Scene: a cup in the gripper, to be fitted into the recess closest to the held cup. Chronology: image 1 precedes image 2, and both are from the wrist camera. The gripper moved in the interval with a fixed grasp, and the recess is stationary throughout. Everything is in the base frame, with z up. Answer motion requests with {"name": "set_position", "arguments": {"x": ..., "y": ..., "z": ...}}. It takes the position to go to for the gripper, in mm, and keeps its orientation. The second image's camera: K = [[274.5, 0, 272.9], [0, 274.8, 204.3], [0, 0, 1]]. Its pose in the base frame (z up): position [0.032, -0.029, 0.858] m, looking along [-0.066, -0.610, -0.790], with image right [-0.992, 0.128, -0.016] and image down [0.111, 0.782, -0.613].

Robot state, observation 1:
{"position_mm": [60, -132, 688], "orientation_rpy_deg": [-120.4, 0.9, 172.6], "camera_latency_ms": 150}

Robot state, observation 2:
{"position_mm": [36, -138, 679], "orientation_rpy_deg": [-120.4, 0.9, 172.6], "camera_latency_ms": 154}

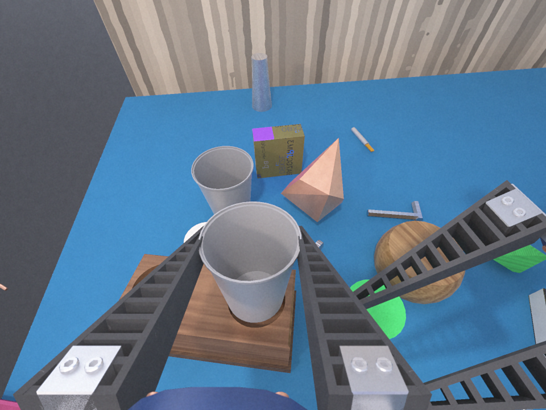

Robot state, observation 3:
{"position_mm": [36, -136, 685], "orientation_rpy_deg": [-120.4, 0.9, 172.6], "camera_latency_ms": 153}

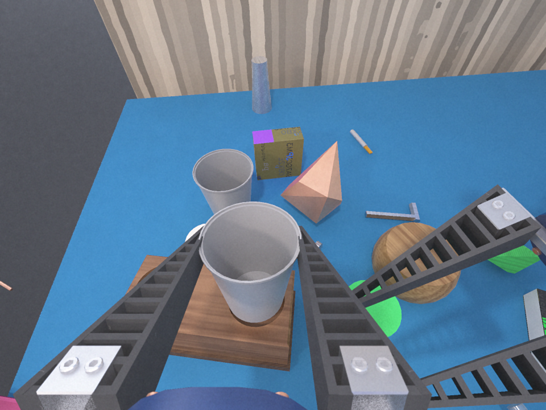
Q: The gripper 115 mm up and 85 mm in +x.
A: {"name": "set_position", "arguments": {"x": 121, "y": -136, "z": 800}}
